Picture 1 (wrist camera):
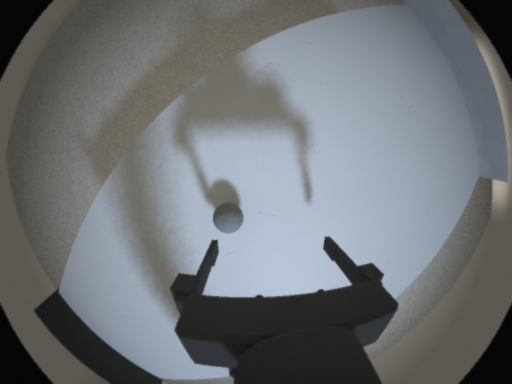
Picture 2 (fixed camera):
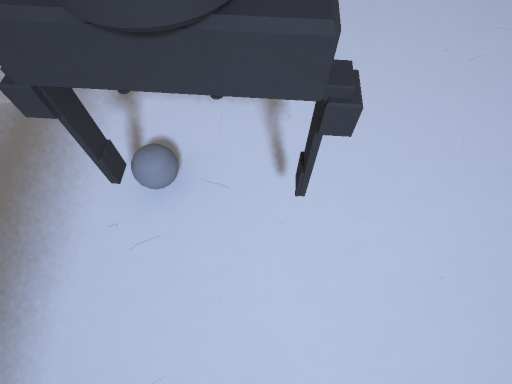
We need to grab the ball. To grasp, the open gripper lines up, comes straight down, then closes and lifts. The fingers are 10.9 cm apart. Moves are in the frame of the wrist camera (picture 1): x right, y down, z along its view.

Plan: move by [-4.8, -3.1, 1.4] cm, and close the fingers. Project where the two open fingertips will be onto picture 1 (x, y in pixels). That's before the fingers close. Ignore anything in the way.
[179, 213] and [278, 213]

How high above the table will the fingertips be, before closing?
1.9 cm

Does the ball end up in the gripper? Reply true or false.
true
